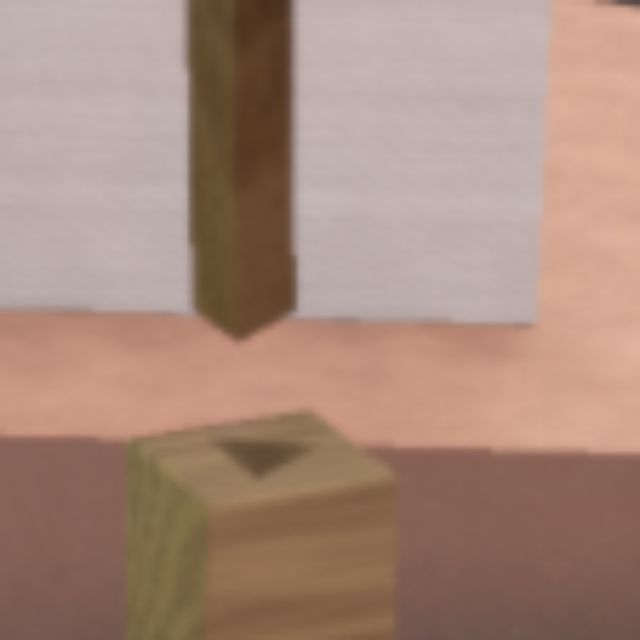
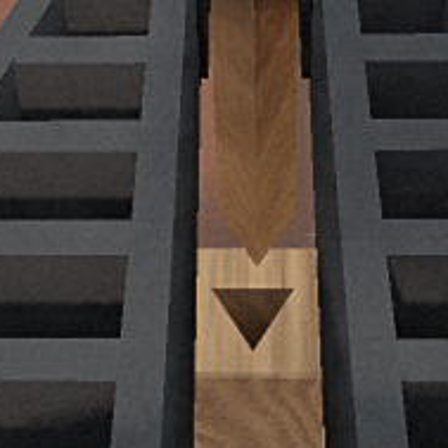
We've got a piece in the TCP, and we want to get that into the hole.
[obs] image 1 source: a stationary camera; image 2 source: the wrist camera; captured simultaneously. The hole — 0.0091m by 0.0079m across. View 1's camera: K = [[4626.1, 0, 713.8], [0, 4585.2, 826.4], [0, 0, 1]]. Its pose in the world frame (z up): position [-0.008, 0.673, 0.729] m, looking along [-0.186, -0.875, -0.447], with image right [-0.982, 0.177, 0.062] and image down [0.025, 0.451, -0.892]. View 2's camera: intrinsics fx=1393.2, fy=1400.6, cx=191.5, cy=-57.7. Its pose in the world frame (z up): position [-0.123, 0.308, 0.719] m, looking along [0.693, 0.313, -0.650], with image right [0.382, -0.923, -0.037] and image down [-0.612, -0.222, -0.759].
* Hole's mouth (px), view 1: (262, 453)
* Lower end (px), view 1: (241, 324)
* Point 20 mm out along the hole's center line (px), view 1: (266, 209)
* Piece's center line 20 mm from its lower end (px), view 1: (238, 74)
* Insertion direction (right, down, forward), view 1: [-0.06, 0.89, 0.45]
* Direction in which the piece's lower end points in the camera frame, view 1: [-0.04, 0.89, 0.46]
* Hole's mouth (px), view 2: (252, 308)
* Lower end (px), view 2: (256, 232)
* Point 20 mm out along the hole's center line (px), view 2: (251, 187)
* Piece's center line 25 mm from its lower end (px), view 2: (254, 54)
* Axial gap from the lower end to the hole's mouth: 10.8 mm
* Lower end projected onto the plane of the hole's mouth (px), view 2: (257, 295)
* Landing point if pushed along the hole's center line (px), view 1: (239, 454)
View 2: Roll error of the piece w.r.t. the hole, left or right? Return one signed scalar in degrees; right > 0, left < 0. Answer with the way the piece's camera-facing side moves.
0.2
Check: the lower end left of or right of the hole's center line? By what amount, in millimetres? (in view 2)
Right, 0.5 mm
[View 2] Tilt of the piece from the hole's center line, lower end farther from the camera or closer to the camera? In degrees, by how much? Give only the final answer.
Closer, 1.7°
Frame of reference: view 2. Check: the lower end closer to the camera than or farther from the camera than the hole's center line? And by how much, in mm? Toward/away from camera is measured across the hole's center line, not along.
Farther, 1.7 mm
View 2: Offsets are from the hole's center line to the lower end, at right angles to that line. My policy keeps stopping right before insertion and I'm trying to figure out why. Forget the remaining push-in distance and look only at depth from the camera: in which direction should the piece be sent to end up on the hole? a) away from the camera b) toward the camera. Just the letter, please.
b
